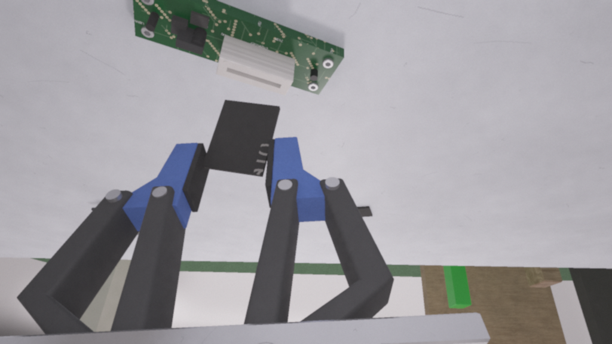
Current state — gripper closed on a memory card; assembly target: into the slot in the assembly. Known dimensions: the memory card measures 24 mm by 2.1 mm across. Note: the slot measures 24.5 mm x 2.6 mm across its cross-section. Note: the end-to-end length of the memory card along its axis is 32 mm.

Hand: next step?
Tilt the memory card's back end 6° right and 5° to the near side, pivoting on its leading end. Twist it 25° clockwise, as seen from its back end. Move the memory card 1 mm left and 1 mm to the near side. Then guide it straight in.
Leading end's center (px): (252, 104)
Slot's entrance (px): (254, 78)
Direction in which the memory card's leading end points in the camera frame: [0.18, -0.90, 0.40]
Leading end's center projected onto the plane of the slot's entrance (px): (256, 79)
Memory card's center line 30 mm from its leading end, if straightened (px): (242, 165)
